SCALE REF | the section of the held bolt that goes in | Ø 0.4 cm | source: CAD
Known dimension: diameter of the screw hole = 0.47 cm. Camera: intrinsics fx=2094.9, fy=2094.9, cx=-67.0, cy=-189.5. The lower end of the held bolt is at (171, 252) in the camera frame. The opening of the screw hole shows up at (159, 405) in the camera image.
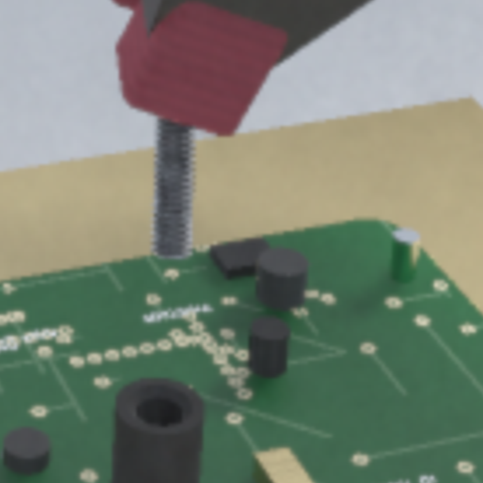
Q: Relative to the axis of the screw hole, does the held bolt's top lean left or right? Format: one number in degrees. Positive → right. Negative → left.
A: -1
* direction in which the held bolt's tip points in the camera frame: [-0.01, 0.98, 0.18]
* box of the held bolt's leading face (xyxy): [151, 244, 191, 260]
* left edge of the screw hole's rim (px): (136, 403)

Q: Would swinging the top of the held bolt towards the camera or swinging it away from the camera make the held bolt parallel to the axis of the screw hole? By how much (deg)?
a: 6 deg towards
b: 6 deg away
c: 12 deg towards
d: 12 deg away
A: c

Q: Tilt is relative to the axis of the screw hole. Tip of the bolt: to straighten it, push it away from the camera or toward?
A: Away
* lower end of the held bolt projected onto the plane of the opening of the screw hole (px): (162, 406)
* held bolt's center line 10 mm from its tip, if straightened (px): (176, 162)
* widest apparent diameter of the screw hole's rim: 47 px
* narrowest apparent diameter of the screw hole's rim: 29 px
